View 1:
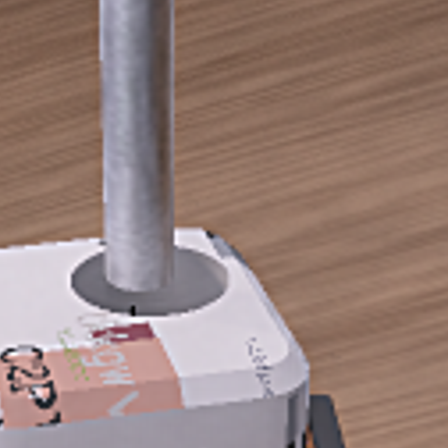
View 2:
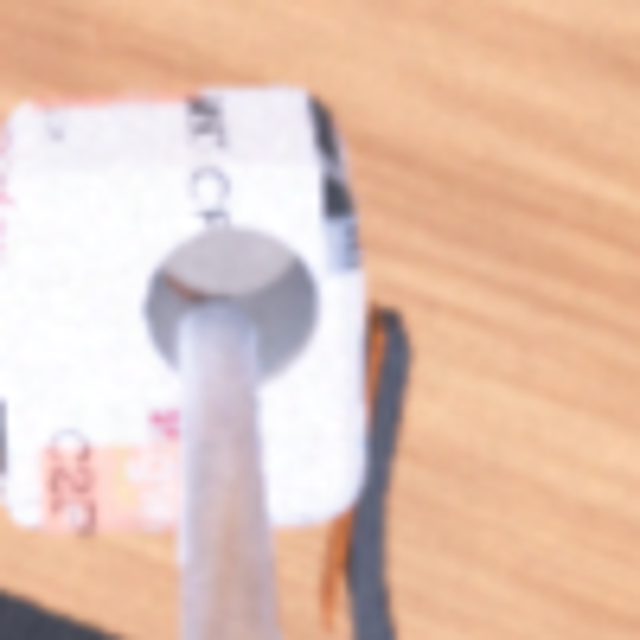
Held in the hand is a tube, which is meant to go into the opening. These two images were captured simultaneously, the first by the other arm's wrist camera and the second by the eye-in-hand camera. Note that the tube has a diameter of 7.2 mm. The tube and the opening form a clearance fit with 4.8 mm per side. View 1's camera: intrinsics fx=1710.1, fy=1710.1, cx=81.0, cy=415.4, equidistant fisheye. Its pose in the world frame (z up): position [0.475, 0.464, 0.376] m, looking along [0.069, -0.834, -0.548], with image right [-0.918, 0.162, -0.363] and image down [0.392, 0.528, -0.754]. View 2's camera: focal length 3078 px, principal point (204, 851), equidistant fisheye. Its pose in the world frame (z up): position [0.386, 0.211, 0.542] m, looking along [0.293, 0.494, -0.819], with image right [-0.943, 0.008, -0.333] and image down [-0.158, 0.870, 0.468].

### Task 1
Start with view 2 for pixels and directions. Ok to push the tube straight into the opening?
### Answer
Yes. It's lined up and straight, so guide it straight in.
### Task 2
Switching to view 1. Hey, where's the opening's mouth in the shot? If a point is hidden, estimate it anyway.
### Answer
(150, 278)
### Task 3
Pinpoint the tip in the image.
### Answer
(140, 275)
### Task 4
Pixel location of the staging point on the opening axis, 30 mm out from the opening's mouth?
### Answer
(147, 7)
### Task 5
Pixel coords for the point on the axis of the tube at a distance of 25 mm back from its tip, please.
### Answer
(137, 47)
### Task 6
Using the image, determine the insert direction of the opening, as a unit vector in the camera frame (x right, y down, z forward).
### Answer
[0.03, 0.85, 0.52]
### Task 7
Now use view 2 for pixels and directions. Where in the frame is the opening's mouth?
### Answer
(232, 309)
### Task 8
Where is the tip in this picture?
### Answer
(217, 337)
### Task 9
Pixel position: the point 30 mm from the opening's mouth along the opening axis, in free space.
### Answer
(239, 422)
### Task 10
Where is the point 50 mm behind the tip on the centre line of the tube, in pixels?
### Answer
(226, 546)
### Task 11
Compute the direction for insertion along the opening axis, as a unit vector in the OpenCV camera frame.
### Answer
[-0.01, -0.48, 0.88]
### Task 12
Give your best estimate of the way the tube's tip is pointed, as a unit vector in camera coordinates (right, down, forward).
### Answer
[-0.01, -0.48, 0.88]
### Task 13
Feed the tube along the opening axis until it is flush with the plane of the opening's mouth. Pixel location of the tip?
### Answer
(216, 331)
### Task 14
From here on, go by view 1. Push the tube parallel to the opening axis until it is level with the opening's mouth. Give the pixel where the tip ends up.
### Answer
(140, 289)
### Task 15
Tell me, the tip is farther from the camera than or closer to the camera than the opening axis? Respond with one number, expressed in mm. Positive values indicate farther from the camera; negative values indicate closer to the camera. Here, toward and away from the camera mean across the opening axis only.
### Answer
-2
